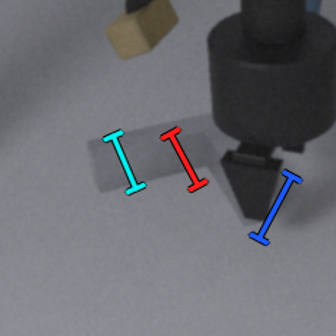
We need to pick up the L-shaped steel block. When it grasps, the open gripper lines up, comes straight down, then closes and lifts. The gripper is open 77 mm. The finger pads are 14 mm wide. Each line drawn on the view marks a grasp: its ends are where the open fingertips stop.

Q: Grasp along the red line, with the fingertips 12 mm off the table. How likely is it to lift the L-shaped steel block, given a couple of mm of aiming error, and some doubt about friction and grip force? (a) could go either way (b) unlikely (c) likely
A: c
